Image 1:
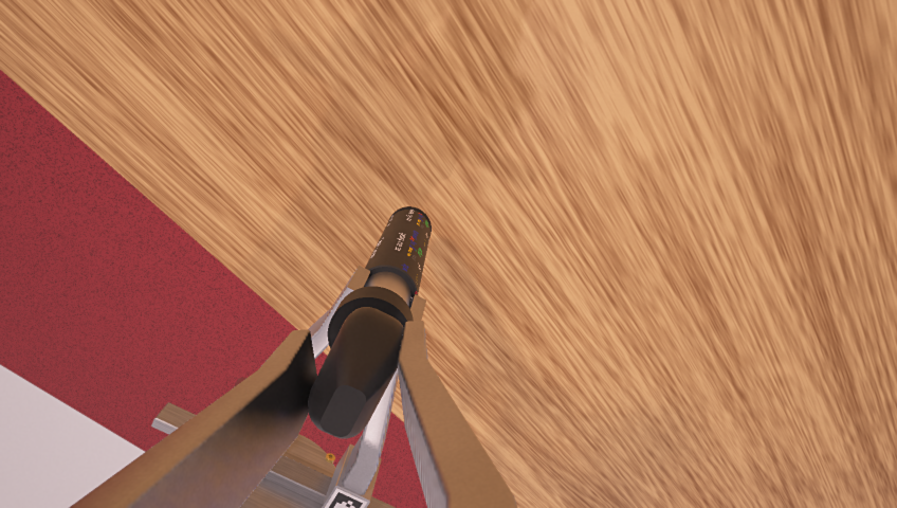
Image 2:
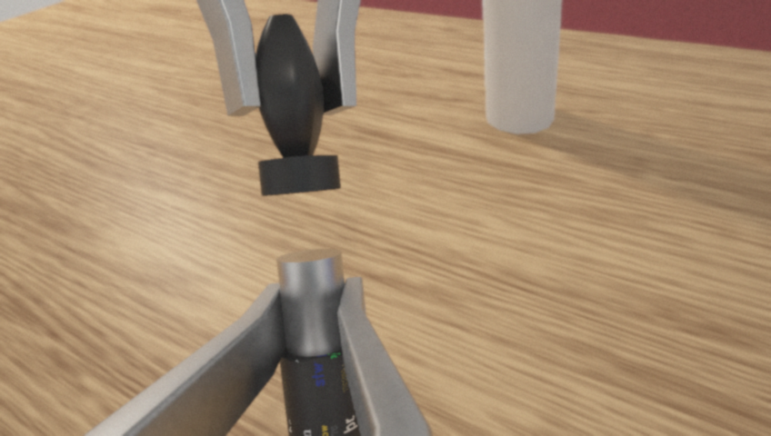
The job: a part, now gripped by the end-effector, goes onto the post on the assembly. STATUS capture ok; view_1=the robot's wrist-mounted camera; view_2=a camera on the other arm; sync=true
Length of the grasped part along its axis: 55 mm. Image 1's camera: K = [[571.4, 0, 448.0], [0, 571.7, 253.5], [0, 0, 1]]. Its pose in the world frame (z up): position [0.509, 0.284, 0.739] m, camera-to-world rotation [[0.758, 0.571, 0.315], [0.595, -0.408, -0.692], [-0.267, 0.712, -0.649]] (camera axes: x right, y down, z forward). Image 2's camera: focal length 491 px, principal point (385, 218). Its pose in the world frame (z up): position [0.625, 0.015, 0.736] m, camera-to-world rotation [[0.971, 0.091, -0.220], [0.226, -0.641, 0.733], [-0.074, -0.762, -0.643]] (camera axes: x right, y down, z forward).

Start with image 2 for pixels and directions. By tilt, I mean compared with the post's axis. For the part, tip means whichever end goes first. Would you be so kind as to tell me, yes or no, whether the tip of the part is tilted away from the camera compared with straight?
No
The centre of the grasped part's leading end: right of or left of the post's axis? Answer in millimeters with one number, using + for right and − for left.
0
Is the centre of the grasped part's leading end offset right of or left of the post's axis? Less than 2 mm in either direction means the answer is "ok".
ok
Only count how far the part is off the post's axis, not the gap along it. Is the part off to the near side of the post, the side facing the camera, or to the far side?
far
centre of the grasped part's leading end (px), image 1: (374, 323)
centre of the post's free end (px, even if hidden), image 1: (376, 323)
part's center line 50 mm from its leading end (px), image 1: (346, 401)
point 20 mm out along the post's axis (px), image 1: (367, 348)
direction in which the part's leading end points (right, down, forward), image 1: [0.01, -0.26, 0.97]
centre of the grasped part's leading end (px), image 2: (301, 192)
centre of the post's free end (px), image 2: (309, 255)
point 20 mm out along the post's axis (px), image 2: (302, 191)
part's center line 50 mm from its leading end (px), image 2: (285, 36)
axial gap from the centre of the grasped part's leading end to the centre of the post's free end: 19 mm
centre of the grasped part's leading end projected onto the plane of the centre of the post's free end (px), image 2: (308, 250)
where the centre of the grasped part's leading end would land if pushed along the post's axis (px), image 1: (382, 301)
